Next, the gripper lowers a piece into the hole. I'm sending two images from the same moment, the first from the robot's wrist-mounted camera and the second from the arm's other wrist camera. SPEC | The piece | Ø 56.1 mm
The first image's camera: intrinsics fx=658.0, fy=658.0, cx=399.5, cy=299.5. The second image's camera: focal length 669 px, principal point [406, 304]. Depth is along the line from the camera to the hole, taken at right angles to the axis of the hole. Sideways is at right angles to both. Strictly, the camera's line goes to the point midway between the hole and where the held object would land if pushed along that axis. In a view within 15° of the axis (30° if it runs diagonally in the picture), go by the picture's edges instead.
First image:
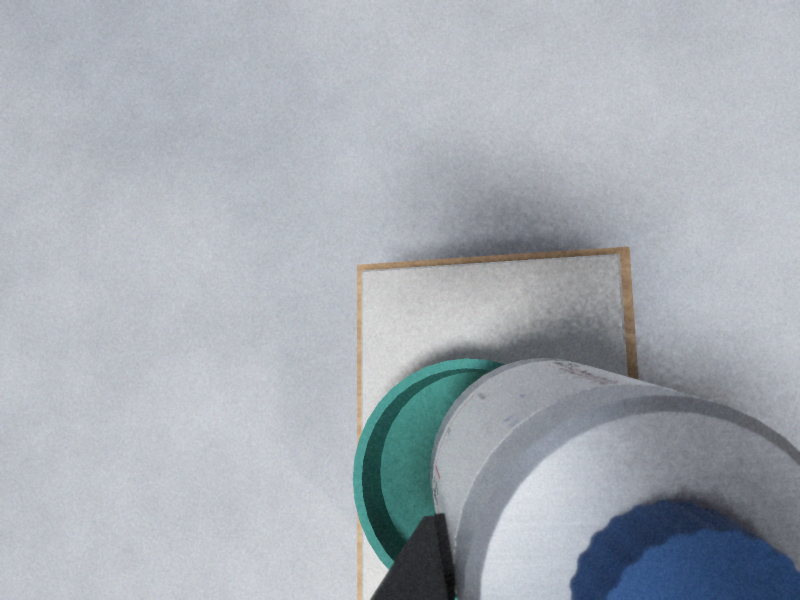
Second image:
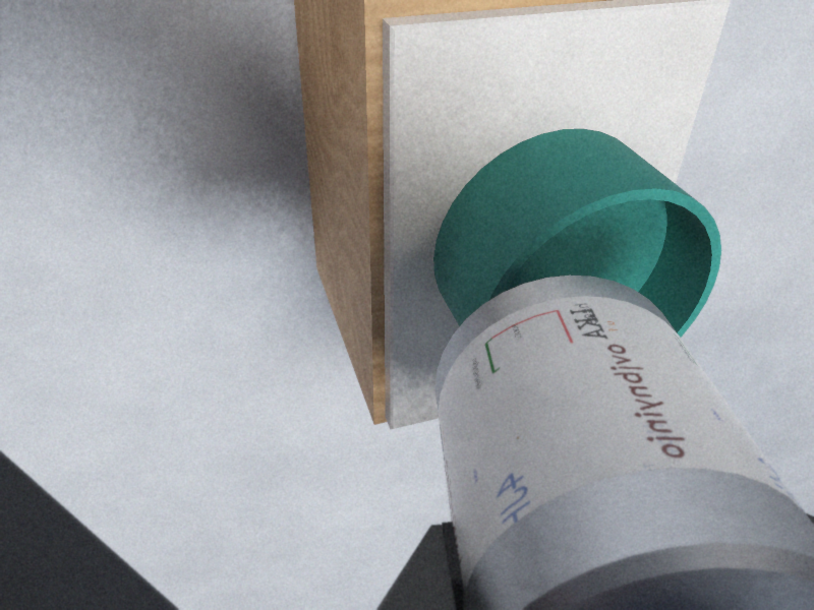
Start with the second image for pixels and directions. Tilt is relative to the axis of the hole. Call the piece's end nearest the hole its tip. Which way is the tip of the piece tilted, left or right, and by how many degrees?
Right, 7 degrees
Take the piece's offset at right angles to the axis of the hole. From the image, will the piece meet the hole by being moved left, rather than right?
No
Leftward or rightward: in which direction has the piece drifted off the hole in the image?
Leftward
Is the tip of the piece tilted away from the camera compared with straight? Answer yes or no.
yes
